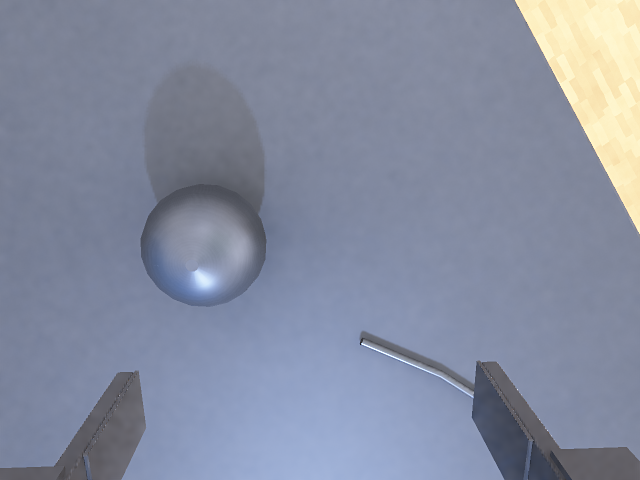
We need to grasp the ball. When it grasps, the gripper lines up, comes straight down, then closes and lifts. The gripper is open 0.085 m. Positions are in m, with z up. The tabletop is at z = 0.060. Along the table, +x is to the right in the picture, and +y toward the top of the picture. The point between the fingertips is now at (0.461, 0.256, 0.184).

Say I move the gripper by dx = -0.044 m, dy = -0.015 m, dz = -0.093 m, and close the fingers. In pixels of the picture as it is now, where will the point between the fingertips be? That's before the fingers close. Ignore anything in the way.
(208, 303)

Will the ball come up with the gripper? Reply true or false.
false

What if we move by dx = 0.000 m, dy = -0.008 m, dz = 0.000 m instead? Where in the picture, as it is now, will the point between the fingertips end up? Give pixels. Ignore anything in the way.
(310, 420)

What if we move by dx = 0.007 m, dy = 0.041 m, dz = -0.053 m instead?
(327, 196)

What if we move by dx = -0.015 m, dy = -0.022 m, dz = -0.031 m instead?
(263, 397)

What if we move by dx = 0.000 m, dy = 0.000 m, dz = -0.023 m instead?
(308, 350)

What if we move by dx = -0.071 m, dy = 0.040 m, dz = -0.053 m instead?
(93, 200)

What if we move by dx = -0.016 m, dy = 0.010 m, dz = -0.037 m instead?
(259, 300)

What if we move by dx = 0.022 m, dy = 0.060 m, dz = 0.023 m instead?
(430, 176)
